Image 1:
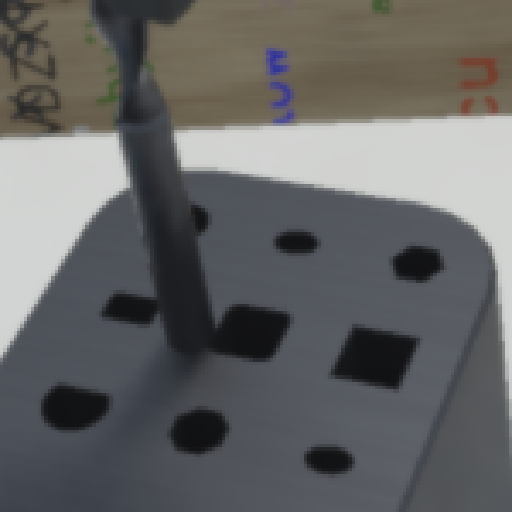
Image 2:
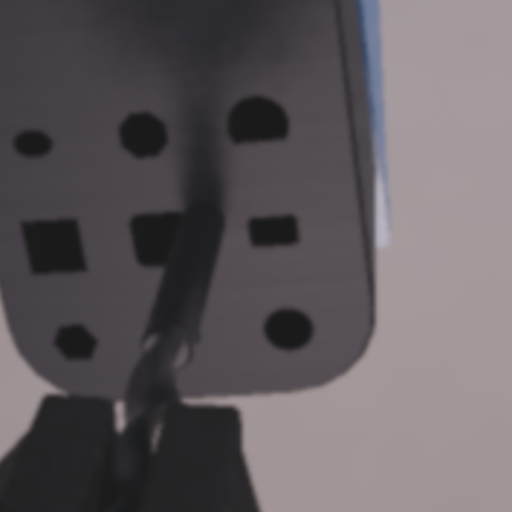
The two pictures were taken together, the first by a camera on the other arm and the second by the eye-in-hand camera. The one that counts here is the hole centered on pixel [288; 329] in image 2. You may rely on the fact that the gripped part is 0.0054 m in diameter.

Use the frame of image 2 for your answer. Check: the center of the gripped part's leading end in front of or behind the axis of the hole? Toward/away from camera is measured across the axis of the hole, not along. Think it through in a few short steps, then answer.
Image 2: leading end at (204, 219), hole at (288, 329)
Image 1: leading end at (191, 337), hole at (182, 222)
Let g be the gap along the axis, d the offset away from image 2's camera, and s the offset to the right in image 2
s ≈ -12.7 mm
In image 2 it looks -11.8 mm out along the axis: 0.5 g + 0.86 d + 0.07 s = -11.8
In image 1 it looks -11.8 mm out along the axis: 0.75 g + 0.43 d + 0.51 s = -11.8
Solving: g = 0.3 mm, d = -12.8 mm
Answer: In front
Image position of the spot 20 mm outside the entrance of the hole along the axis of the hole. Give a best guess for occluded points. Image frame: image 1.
(151, 83)
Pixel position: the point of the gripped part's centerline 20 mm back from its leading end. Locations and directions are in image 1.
(159, 195)
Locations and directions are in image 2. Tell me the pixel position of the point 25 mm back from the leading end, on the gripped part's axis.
(174, 321)
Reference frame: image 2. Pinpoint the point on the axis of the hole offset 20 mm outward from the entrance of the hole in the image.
(277, 418)
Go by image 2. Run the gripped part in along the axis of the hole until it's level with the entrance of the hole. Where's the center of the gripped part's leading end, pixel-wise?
(204, 219)
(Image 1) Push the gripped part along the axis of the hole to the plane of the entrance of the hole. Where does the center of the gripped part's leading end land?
(192, 338)
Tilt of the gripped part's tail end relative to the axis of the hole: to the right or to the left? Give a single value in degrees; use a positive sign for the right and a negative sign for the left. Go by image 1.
0
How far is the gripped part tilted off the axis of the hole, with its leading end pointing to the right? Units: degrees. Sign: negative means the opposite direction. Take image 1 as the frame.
0
